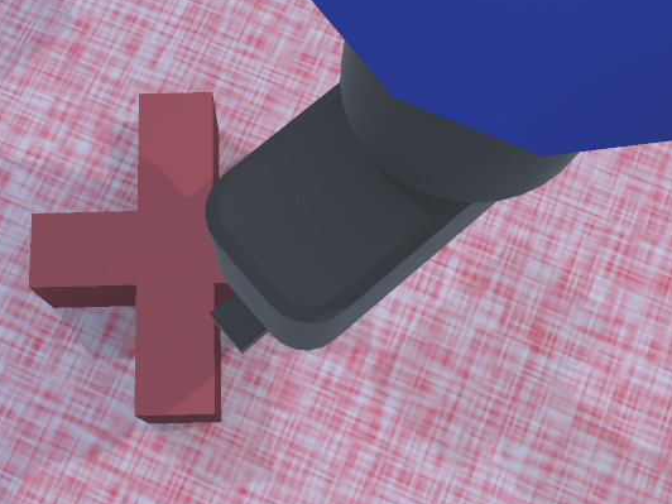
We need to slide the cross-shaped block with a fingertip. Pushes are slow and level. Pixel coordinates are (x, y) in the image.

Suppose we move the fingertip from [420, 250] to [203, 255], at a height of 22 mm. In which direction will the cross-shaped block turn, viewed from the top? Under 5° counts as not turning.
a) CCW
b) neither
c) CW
b
